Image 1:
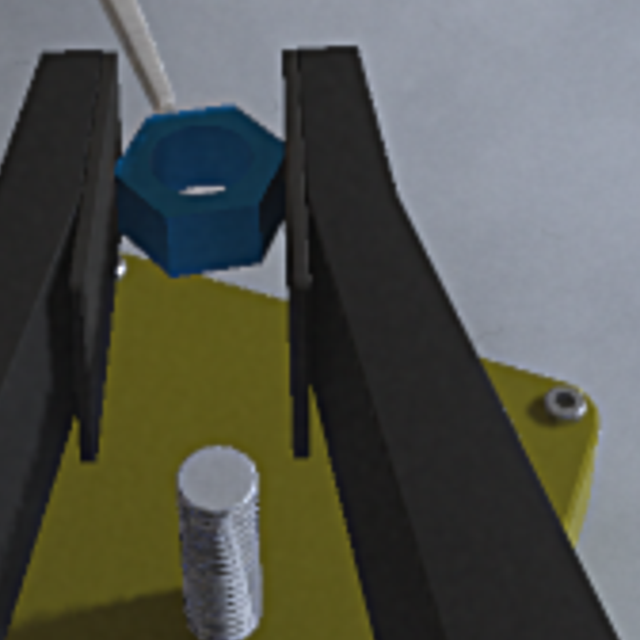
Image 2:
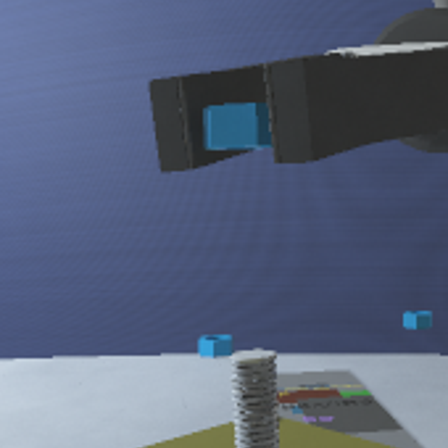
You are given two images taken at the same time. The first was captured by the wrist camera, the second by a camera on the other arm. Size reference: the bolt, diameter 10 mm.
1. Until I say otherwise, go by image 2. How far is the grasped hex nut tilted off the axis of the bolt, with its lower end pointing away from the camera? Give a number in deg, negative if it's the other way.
2.1
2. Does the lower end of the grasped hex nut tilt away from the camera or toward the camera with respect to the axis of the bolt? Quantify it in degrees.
away, 2.1 deg
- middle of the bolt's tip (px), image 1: (216, 478)
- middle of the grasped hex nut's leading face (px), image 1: (205, 220)
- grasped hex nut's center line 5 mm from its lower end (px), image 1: (202, 184)
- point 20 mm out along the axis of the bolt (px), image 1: (211, 364)
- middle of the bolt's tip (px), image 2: (253, 353)
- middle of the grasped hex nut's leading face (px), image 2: (246, 147)
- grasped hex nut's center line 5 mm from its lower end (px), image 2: (246, 123)
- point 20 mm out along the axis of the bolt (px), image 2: (249, 258)
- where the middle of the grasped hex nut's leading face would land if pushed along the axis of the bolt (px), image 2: (253, 353)
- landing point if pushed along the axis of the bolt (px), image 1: (217, 479)
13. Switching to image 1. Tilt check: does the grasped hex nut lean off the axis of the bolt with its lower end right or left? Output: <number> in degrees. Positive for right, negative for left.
1.2
